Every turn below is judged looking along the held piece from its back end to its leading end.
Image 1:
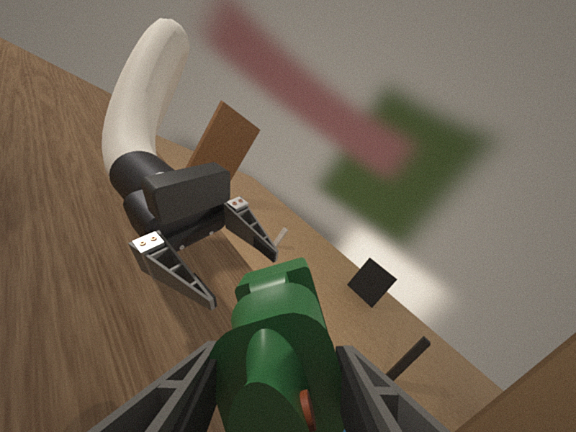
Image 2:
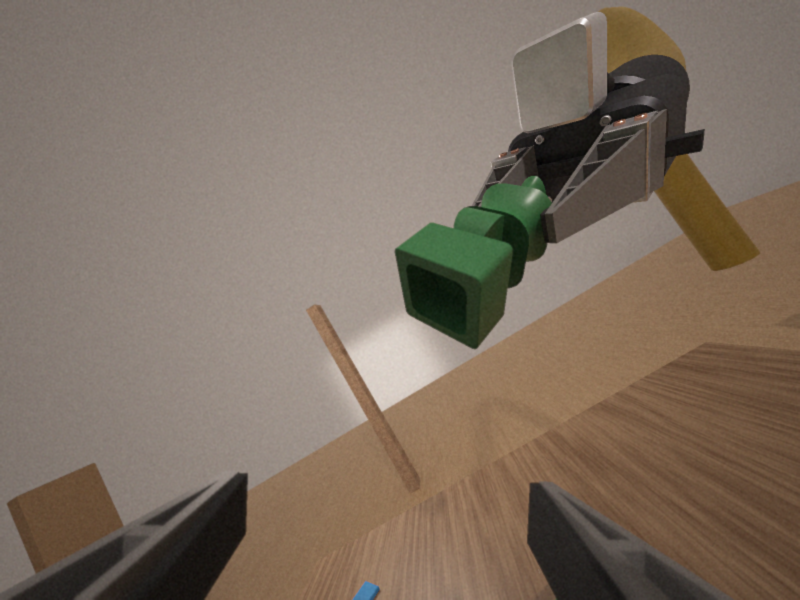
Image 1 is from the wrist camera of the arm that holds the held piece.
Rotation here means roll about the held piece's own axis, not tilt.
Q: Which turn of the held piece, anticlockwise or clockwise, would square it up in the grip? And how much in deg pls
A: 19 degrees clockwise
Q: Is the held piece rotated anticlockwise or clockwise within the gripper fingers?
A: anticlockwise
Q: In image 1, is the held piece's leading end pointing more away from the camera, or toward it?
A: away
